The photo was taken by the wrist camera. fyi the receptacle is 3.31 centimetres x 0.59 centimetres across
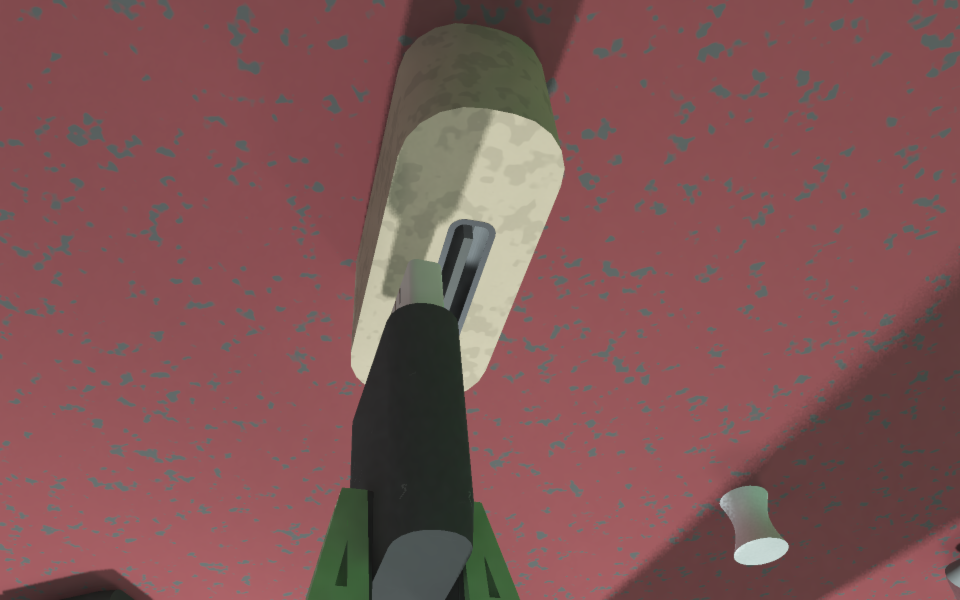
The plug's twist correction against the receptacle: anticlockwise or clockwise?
The twist correction is anticlockwise.
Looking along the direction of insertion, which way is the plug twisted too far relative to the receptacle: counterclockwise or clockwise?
clockwise
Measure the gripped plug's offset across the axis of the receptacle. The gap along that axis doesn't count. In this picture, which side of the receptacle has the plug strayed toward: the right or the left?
It has strayed toward the left.
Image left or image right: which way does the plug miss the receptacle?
Image left
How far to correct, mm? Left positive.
-8.8 mm
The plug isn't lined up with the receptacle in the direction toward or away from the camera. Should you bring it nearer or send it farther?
Farther
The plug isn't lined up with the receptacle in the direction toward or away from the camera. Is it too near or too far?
Too near
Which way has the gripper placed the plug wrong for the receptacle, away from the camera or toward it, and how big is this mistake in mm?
Toward the camera, 1.0 mm.
